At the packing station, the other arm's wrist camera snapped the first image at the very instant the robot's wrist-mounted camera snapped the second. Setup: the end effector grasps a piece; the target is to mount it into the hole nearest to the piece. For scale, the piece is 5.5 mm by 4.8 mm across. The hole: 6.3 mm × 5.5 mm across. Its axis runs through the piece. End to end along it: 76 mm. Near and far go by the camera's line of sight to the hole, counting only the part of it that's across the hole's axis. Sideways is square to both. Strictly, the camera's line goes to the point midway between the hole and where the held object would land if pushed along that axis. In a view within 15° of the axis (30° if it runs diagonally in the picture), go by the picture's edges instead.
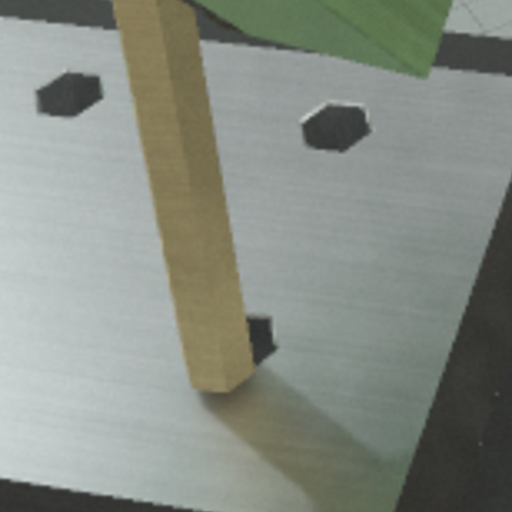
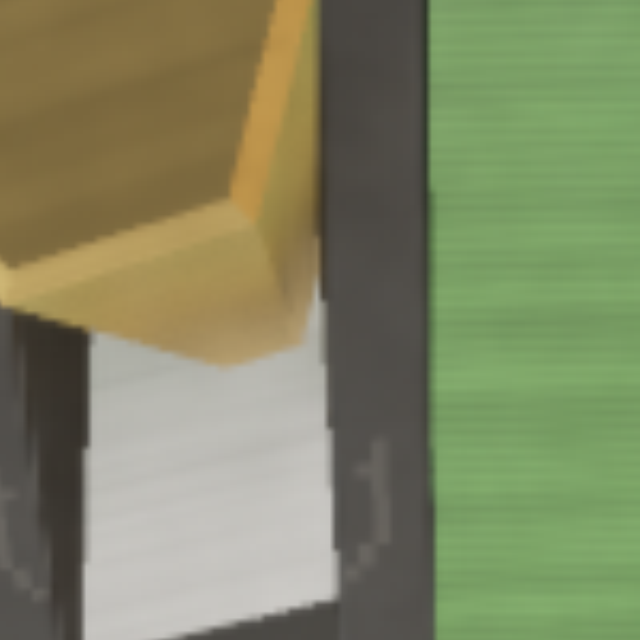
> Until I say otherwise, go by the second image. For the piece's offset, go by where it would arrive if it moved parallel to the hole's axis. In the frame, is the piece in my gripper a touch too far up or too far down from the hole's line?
down

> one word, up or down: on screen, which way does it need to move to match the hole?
up

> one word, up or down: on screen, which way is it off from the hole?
down

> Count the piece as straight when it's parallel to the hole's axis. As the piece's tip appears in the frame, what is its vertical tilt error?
Tip tilted down

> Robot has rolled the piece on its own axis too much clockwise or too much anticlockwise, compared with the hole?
anticlockwise

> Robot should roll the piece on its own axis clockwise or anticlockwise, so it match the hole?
clockwise
